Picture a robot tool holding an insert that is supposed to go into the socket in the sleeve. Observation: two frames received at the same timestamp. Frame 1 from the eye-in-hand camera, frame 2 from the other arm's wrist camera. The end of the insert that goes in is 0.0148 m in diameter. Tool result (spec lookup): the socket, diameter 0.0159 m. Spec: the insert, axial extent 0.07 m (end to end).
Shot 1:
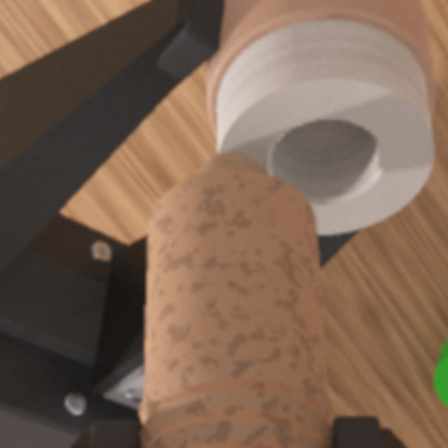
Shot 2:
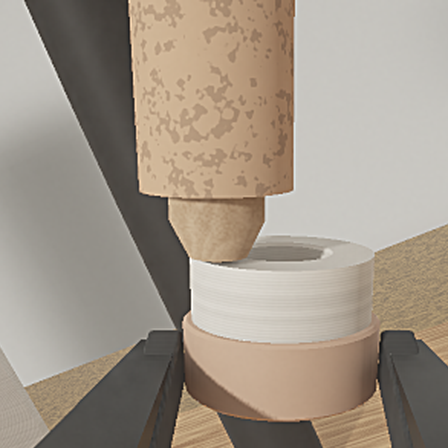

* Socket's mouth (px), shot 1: (325, 163)
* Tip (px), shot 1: (232, 174)
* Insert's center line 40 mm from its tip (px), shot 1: (236, 412)
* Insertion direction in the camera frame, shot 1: [-0.02, -0.88, 0.47]
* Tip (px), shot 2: (218, 256)
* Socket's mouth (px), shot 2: (282, 251)
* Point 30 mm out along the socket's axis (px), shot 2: (284, 59)
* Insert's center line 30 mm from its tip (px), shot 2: (213, 49)
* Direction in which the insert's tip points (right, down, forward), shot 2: [0.00, 0.95, 0.32]
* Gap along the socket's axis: 0.9 mm
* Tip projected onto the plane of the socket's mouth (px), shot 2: (218, 261)
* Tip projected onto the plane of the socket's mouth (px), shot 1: (232, 170)
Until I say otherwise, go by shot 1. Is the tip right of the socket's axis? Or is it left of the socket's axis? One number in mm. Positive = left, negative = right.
13.5
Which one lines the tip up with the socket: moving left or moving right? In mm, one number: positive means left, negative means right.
-13.5
